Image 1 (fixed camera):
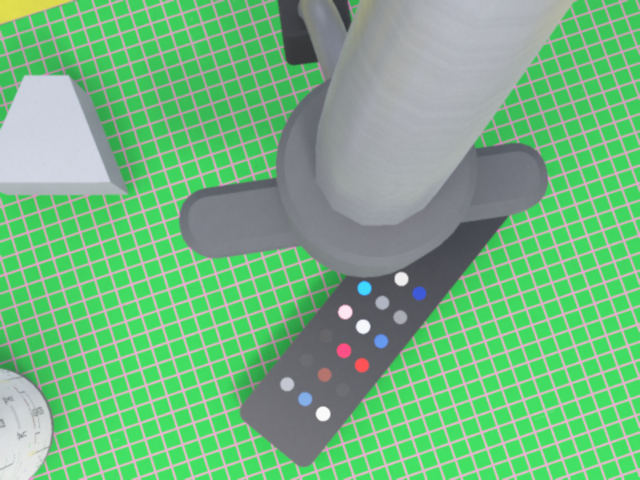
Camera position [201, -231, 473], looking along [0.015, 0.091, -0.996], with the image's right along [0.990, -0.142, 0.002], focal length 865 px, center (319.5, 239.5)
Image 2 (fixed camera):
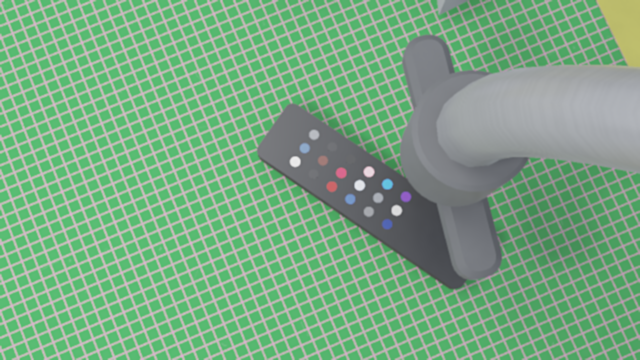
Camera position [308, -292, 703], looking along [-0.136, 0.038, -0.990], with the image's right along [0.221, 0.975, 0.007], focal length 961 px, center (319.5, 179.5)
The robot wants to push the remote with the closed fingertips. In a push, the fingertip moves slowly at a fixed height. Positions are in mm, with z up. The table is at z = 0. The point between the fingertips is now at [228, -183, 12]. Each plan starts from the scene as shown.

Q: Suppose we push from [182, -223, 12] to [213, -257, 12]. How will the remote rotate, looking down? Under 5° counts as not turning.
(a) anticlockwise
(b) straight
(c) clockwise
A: a

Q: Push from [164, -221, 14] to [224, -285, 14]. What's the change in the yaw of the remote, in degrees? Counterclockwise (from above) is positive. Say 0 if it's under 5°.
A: 34

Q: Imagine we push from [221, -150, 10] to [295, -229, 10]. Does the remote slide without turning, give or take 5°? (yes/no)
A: no
